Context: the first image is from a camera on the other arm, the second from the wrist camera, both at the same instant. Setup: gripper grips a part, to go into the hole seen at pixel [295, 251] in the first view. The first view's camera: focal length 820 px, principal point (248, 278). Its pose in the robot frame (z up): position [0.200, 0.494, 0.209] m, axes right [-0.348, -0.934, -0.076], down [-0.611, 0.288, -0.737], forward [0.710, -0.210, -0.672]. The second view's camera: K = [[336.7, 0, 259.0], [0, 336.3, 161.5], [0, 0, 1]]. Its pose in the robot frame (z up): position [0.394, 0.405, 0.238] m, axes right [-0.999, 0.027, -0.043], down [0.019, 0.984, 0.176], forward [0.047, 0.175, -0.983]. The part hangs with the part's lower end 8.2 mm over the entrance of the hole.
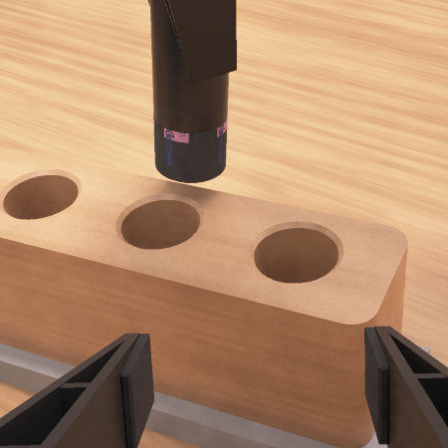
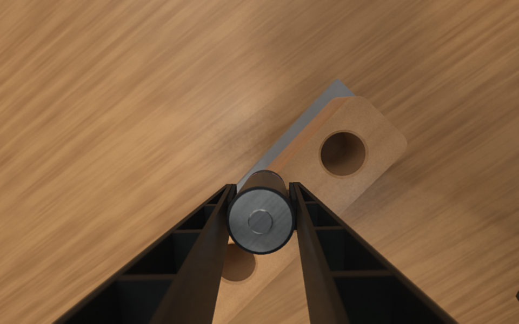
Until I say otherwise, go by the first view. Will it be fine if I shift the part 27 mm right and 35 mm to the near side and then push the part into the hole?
No. Swing the part's back end 7 degrees left, pivoting on its tip. Then make that move, and guide it straight in.
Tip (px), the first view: (190, 164)
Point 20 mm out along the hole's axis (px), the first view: (292, 191)
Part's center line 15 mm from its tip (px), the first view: (190, 119)
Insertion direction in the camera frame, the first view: [0.08, 0.74, 0.67]
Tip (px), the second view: (265, 190)
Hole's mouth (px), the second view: (343, 154)
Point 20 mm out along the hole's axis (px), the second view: (352, 161)
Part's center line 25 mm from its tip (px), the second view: (263, 197)
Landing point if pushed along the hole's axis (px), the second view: (265, 186)
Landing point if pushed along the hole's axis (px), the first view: (193, 186)
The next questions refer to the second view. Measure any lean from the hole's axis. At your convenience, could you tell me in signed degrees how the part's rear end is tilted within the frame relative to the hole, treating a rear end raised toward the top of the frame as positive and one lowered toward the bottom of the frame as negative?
+7°
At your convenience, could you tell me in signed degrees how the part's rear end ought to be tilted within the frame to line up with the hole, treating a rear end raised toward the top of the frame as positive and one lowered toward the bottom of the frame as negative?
-7°
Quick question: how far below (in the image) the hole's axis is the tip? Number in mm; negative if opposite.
17
